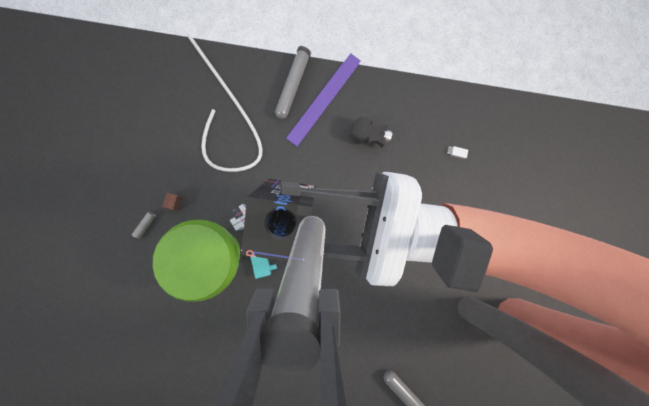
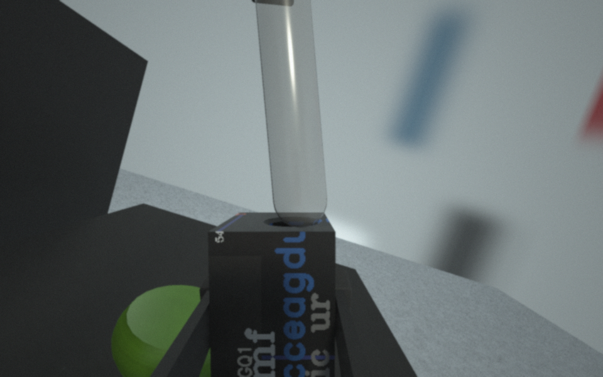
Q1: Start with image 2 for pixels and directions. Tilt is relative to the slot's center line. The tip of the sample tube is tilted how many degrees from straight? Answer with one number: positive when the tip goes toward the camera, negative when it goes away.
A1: +1.7°
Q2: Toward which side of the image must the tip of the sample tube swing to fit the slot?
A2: Left
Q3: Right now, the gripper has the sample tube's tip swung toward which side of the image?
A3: Right
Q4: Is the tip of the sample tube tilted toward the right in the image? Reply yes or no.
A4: yes
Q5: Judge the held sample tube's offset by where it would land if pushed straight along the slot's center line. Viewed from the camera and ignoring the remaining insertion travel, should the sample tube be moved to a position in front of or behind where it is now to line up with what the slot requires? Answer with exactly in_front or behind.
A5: behind
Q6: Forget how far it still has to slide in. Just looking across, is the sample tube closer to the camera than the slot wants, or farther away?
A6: closer
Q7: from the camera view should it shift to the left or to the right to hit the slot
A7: to the left
